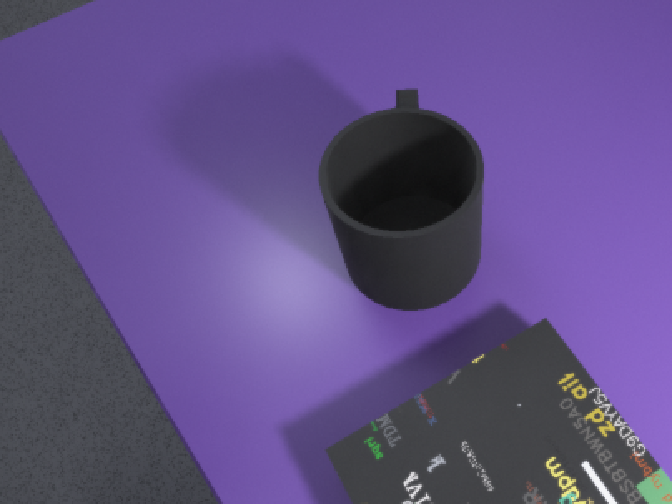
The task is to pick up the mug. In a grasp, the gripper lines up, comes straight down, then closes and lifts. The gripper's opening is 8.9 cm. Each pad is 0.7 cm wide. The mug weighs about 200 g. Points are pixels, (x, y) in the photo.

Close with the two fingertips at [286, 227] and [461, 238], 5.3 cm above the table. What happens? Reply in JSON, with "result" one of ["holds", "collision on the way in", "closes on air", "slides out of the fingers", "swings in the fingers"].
{"result": "collision on the way in"}
